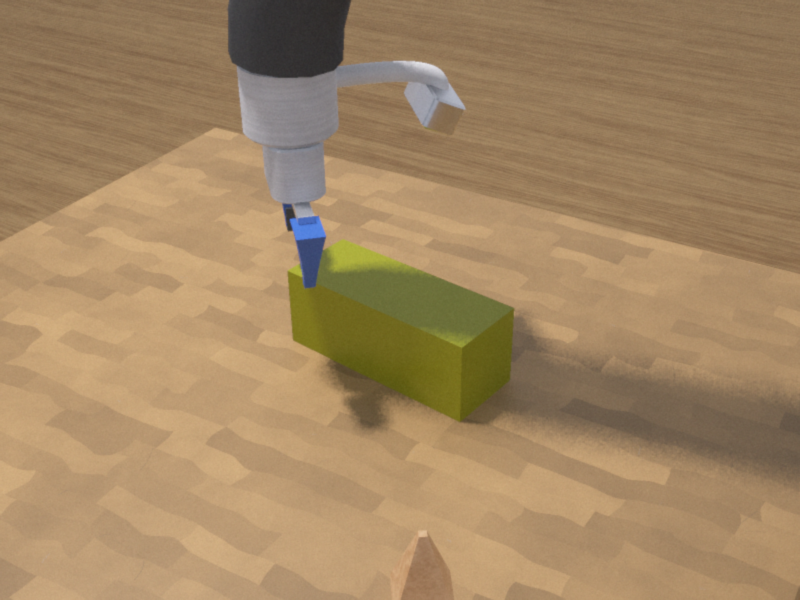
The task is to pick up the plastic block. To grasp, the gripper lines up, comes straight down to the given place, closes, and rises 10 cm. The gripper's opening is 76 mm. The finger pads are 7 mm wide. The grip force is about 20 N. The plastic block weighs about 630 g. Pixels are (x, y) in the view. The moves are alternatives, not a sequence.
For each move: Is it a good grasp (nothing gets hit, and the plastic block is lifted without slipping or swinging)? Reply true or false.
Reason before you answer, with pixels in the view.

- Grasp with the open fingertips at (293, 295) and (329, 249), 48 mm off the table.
Way in: clear.
The fingers overlap it by 17 mm from their tips.
They meet a corner or a slope.
That's too steep for friction to hold.
Answer: false

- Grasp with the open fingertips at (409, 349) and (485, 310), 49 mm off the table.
Way in: clear.
The fingers overlap it by 17 mm from their tips.
Width at the pads: 65 mm
Once gripped, the pads press on it about 10° from head-on.
Weight: about 630 g
Center of mass: (397, 325), 49 mm horizontally from the middle of where it's gripped
That's more twist than the pads can resist.
Answer: false

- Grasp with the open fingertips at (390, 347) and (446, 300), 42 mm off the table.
Way in: clear.
The fingers overlap it by 23 mm from their tips.
Width at the pads: 64 mm
Once gripped, the pads press on it about 5° from head-on.
Weight: about 630 g
Center of mass: (397, 325), 21 mm horizontally from the middle of where it's gripped
The pads can hold that.
Answer: true

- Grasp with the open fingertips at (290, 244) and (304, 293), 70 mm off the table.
Way in: clear.
Between the pads: nothing. They close 5 mm short of it.
Answer: false

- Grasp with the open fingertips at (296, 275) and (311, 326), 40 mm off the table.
Way in: clear.
The fingers overlap it by 26 mm from their tips.
They meet a corner or a slope.
That's too steep for friction to hold.
Answer: false

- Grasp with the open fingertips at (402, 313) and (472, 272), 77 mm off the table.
Way in: clear.
Between the pads: nothing. They close 11 mm short of it.
Answer: false
